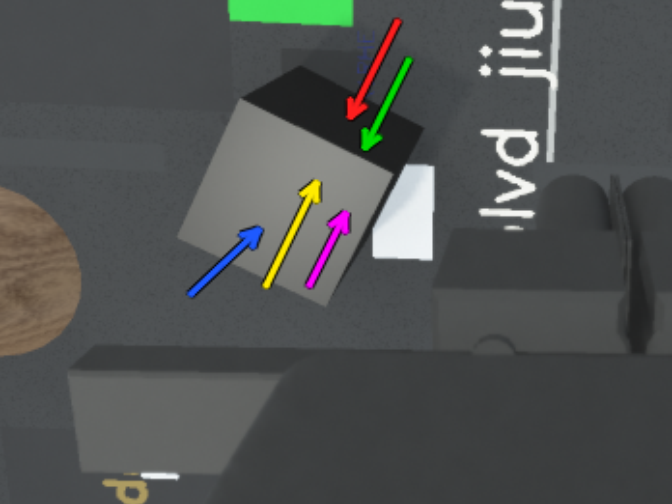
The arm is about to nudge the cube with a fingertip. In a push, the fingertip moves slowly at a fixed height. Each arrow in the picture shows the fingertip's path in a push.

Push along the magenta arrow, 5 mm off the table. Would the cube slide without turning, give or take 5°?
No
